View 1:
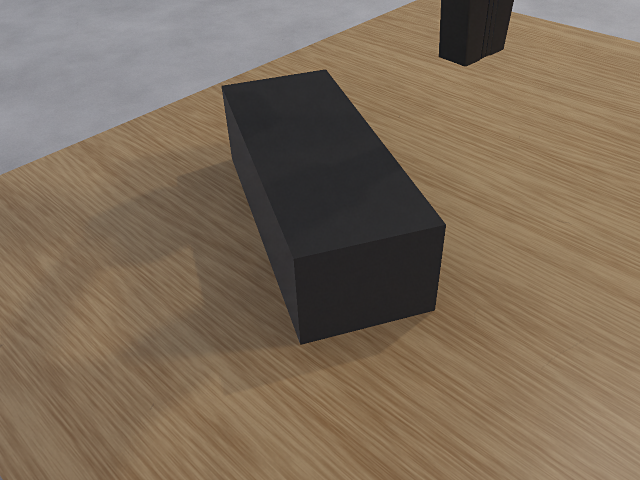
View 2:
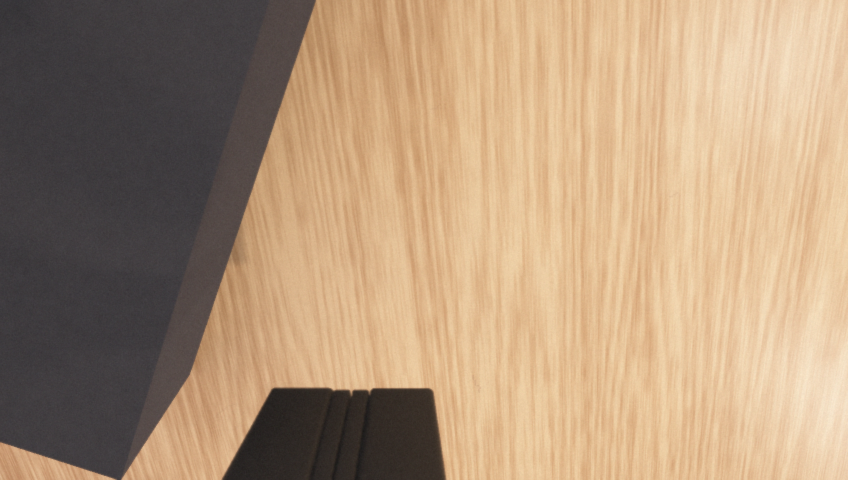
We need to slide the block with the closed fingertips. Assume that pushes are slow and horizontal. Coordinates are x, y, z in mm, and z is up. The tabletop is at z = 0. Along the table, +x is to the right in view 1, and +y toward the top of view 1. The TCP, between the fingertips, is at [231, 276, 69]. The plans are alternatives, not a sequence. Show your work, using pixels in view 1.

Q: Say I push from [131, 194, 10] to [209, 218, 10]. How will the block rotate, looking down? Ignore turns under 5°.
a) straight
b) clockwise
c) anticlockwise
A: Center of mass: [315, 184]
Path: [196, 330] to [422, 276]
Looking along the push, its line passes 55 mm right of the center of mass.
Pushing on the right turns it counterclockwise.
Answer: c

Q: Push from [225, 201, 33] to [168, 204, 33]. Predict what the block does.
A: Center of mass: [315, 184]
Path: [487, 257] to [304, 254]
Looking along the push, its line passes 60 mm left of the center of mass.
Pushing on the left turns it clockwise.
Answer: It slides, and turns clockwise by about 25° (seen from above).

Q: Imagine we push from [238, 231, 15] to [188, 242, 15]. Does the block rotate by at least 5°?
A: Center of mass: [315, 184]
Path: [497, 241] to [359, 225]
Looking along the push, its line passes 17 mm left of the center of mass.
Pushing on the left turns it clockwise.
Answer: Yes

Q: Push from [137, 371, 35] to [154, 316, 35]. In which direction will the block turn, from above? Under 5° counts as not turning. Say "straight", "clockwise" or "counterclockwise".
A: Center of mass: [315, 184]
Path: [253, 49] to [279, 94]
The line of the push goes through the center of mass.
That leaves almost no lever to turn it.
Answer: straight

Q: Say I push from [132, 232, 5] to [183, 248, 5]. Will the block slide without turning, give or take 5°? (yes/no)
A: Center of mass: [315, 184]
Path: [216, 265] to [347, 236]
Looking along the push, its line passes 19 mm right of the center of mass.
Pushing on the right turns it counterclockwise.
Answer: no

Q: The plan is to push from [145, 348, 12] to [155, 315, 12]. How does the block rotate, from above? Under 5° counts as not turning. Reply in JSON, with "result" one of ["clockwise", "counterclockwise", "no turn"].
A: Center of mass: [315, 184]
Path: [268, 108] to [285, 139]
The line of the push goes through the center of mass.
That leaves almost no lever to turn it.
Answer: {"result": "no turn"}
